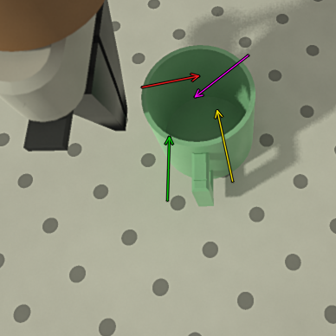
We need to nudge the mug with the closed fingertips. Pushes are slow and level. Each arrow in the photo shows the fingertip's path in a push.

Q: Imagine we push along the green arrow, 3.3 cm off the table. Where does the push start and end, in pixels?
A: From [167, 200] to [169, 137]

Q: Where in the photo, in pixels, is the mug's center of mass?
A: [204, 126]

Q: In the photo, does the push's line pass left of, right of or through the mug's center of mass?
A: Left of it

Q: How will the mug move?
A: It slides, and turns clockwise by about 30° (seen from above).
